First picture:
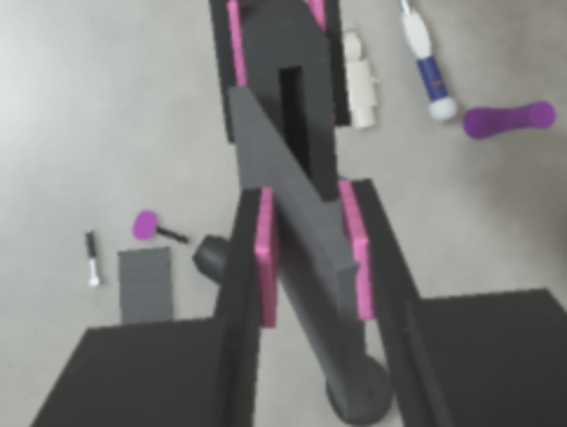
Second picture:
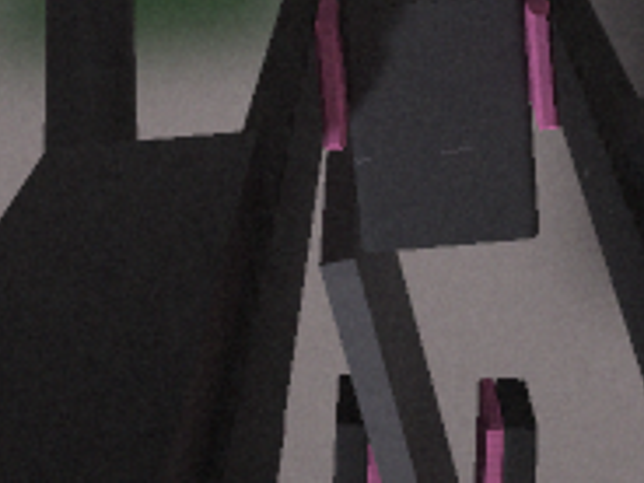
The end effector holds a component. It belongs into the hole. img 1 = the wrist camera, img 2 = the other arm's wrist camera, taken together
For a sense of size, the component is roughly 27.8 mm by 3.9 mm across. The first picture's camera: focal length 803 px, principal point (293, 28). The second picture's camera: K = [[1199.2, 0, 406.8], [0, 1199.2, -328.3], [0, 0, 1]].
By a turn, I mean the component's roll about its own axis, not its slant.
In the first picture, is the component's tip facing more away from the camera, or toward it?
Away

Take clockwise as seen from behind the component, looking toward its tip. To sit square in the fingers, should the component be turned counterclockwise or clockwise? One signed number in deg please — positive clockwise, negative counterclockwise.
0

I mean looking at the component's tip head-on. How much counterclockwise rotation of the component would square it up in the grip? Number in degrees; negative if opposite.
0
